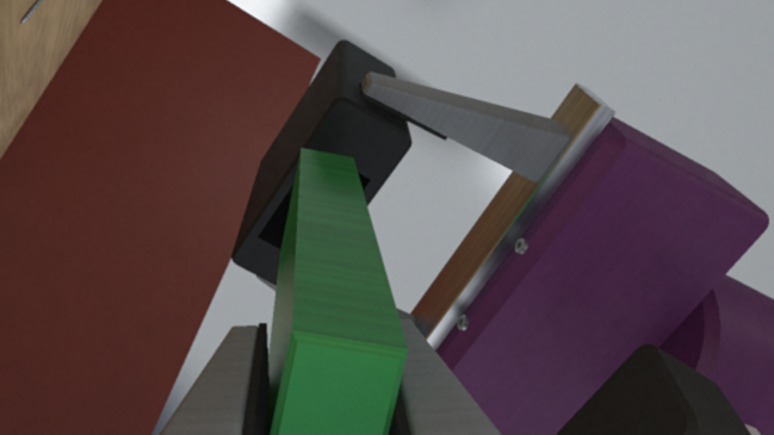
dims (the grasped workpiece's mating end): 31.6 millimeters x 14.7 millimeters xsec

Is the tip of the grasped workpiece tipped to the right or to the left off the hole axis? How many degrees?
left, 3°
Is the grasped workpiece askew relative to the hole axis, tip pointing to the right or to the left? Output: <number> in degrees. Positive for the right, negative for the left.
-3
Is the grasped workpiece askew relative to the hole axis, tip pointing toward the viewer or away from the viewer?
away
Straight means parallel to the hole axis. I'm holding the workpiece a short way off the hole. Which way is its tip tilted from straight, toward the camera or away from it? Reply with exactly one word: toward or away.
away
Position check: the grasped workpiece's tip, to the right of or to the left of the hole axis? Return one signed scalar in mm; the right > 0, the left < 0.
0.8
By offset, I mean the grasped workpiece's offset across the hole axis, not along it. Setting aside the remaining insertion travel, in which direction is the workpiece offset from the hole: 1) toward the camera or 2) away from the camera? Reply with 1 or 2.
1
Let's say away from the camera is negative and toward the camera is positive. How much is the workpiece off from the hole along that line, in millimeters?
+9.7 mm
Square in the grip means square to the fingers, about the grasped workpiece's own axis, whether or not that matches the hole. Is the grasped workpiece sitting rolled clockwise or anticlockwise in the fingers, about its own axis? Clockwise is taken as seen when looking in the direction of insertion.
clockwise
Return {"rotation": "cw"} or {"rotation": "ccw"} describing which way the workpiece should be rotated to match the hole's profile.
{"rotation": "cw"}
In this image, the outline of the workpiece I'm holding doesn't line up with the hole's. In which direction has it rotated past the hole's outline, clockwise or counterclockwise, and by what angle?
Counterclockwise, 20°.
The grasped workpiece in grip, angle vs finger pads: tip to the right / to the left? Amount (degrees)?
0°
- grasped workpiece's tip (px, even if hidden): [316, 205]
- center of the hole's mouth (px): [313, 209]
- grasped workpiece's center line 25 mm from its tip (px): [317, 241]
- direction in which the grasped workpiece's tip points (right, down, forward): [-0.04, -0.15, 0.99]
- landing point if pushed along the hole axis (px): [318, 181]
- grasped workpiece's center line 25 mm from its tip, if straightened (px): [311, 258]
